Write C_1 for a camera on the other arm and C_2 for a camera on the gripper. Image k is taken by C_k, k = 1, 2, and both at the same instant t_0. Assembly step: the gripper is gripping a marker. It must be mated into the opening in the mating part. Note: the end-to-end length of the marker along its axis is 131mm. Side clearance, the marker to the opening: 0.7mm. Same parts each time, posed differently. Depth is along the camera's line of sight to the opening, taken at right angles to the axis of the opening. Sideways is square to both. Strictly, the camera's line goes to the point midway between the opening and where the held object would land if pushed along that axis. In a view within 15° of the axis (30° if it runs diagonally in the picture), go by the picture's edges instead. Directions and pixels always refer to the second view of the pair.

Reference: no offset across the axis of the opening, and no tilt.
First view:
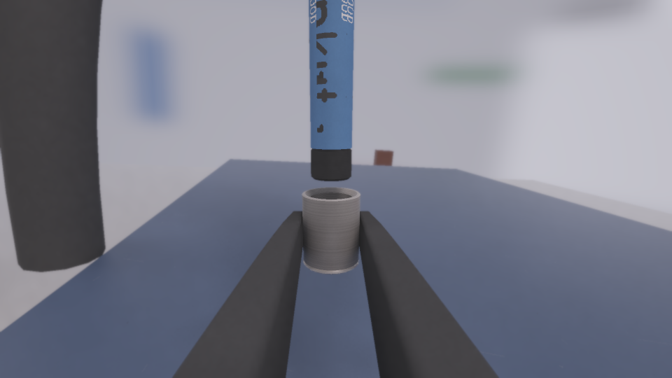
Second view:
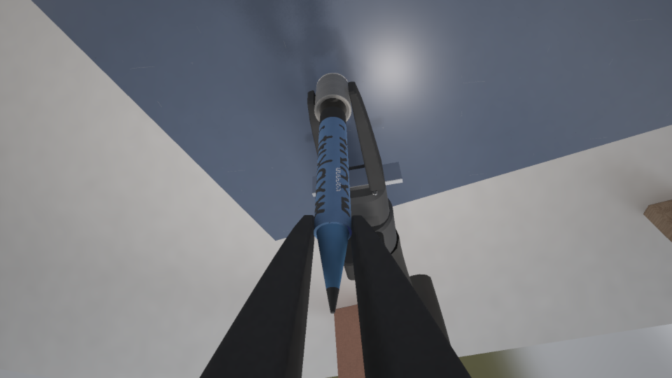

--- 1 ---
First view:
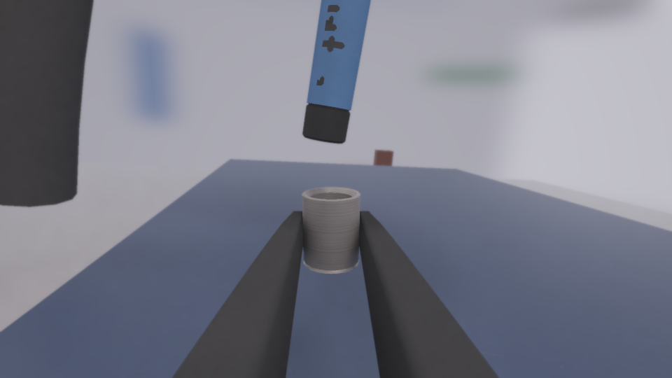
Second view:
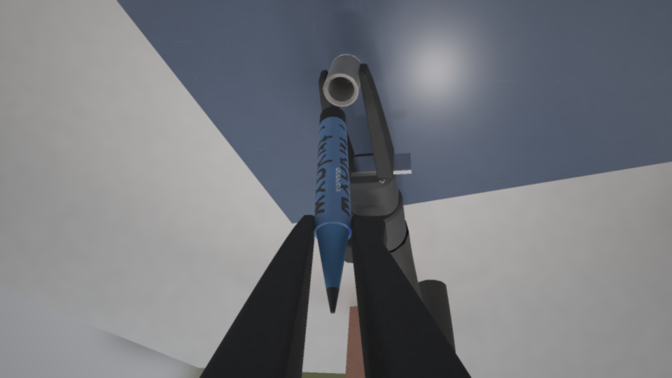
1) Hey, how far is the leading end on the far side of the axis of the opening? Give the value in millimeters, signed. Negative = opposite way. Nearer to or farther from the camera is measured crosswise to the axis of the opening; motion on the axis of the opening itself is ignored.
7.0
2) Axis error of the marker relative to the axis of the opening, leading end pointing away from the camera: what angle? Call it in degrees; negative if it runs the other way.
3

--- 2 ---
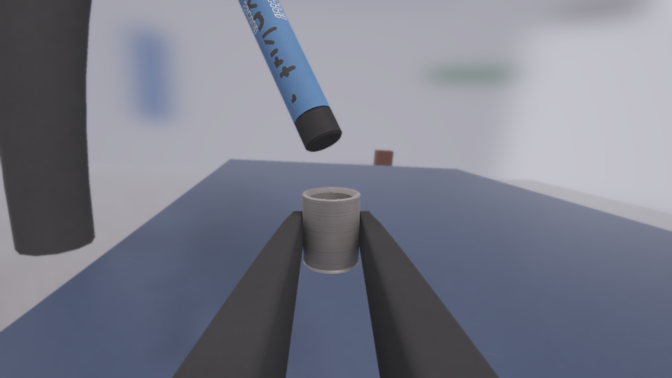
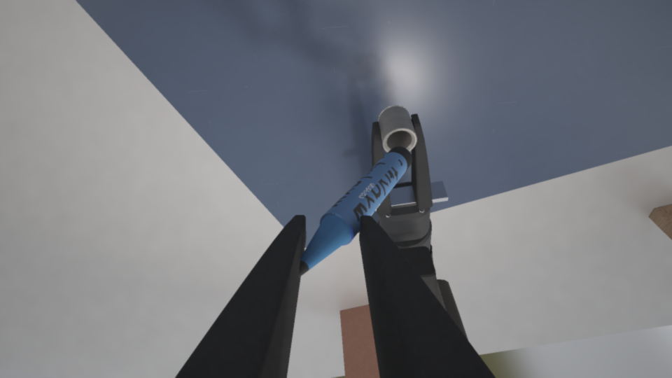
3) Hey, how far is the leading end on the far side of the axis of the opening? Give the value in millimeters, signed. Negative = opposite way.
-4.2
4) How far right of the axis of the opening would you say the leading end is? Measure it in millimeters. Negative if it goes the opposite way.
-2.3
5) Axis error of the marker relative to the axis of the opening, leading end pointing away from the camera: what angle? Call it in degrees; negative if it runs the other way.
26
